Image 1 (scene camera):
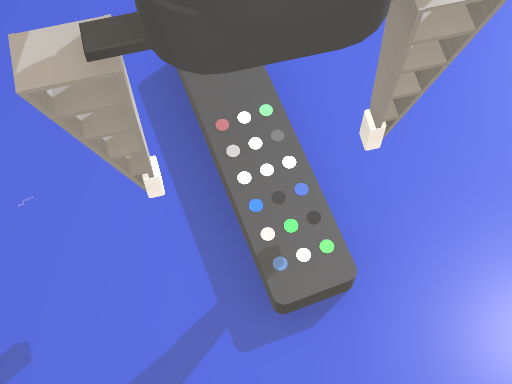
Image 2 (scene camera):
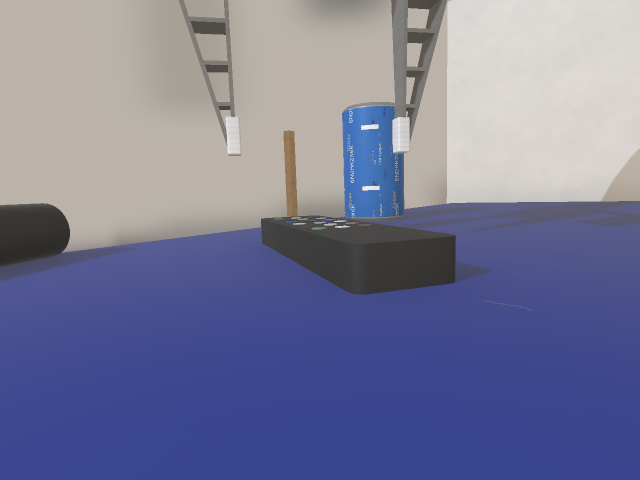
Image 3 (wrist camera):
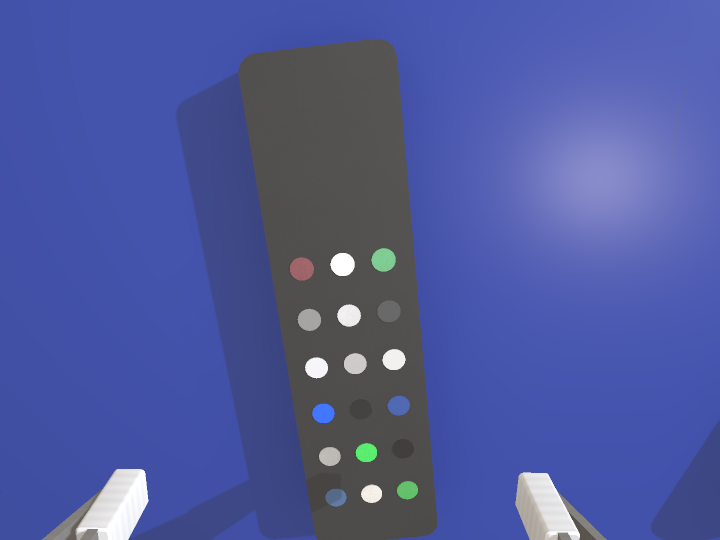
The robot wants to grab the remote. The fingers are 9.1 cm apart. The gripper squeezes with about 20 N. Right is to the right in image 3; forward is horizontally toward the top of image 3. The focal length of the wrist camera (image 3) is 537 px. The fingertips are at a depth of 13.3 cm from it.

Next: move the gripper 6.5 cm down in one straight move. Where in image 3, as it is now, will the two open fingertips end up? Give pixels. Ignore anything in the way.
[214, 365] and [465, 368]

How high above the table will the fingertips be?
-0.9 cm

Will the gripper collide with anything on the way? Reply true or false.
true
